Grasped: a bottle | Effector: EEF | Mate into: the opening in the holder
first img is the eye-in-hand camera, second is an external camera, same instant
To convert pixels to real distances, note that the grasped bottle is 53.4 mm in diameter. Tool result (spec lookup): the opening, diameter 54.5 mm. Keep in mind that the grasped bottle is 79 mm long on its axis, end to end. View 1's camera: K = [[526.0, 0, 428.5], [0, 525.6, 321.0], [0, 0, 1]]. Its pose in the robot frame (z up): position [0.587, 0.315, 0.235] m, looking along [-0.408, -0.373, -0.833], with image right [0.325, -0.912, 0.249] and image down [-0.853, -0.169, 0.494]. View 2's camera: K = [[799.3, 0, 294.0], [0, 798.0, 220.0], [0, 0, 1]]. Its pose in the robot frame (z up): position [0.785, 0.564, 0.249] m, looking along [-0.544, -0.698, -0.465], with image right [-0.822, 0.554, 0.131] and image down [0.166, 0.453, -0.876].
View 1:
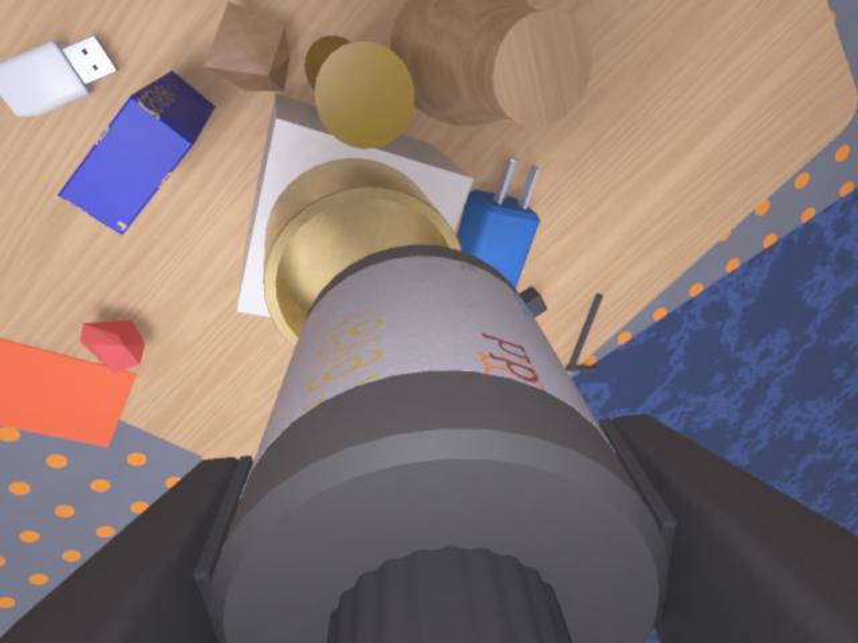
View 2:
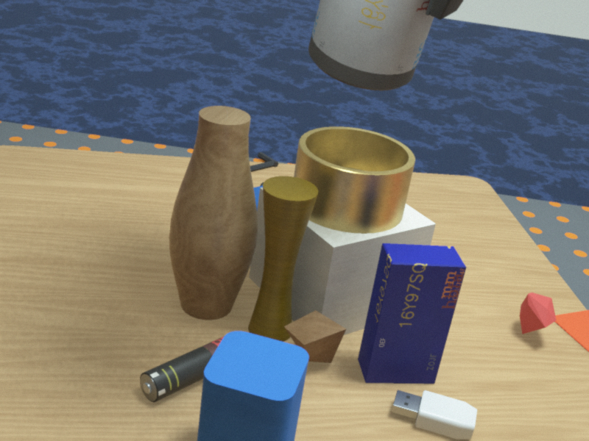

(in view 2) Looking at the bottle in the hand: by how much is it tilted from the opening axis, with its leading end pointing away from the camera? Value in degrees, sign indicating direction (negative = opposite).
10
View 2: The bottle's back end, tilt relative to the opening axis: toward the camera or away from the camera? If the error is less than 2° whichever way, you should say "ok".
Toward
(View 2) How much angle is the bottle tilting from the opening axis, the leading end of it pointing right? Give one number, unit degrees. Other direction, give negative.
-6
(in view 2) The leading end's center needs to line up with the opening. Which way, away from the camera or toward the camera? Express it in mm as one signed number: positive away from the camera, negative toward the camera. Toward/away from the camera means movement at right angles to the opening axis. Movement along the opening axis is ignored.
1.4
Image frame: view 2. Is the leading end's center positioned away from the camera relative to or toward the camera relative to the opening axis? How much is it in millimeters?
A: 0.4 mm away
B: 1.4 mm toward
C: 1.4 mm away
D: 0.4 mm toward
B
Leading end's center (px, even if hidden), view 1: [418, 354]
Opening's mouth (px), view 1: [368, 286]
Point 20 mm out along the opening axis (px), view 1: [380, 318]
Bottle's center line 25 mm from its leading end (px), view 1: [425, 418]
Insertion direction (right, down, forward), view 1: [-0.25, -0.49, 0.83]
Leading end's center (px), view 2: [359, 63]
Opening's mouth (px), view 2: [357, 148]
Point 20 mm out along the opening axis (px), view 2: [363, 113]
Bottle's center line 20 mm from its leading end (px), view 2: [371, 27]
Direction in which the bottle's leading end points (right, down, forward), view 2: [-0.21, 0.76, 0.62]
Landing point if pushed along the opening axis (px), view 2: [345, 147]
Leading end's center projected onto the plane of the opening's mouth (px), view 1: [383, 272]
